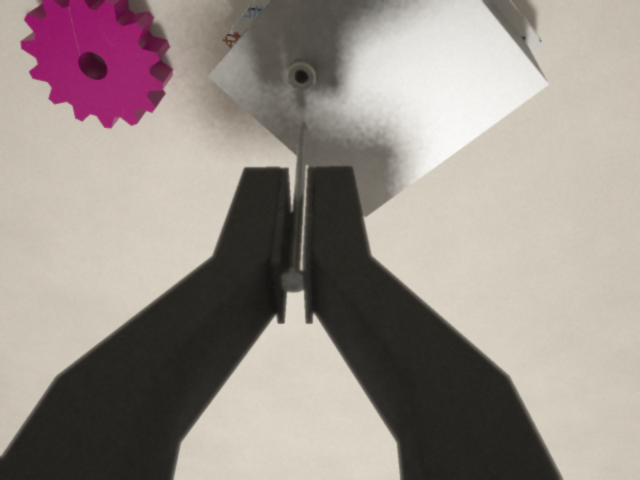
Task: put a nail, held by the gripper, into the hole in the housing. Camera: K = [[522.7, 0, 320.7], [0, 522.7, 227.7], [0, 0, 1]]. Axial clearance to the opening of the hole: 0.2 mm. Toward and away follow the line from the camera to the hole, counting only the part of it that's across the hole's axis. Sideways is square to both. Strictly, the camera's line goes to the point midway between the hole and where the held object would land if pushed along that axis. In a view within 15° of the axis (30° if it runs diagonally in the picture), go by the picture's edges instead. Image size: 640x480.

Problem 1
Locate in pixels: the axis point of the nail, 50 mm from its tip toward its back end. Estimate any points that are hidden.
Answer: [293, 273]
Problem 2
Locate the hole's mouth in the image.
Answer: [300, 77]
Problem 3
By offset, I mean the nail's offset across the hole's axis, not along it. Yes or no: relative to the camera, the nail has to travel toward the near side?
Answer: Yes
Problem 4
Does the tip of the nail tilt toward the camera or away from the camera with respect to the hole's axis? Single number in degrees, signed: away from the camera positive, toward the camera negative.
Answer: -0.2
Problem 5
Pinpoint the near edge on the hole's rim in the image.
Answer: [303, 71]
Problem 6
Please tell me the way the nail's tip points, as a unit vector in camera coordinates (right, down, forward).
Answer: [0.01, -0.65, 0.76]
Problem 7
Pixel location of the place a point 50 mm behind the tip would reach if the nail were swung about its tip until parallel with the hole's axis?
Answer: [254, 259]
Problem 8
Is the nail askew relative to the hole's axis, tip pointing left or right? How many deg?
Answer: left, 7.8°
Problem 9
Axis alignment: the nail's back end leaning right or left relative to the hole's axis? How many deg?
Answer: right, 7.8°
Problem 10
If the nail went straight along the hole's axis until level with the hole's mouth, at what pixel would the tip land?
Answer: [304, 121]
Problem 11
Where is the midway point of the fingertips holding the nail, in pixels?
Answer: [299, 196]
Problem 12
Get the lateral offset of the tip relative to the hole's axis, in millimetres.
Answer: 10.7 mm
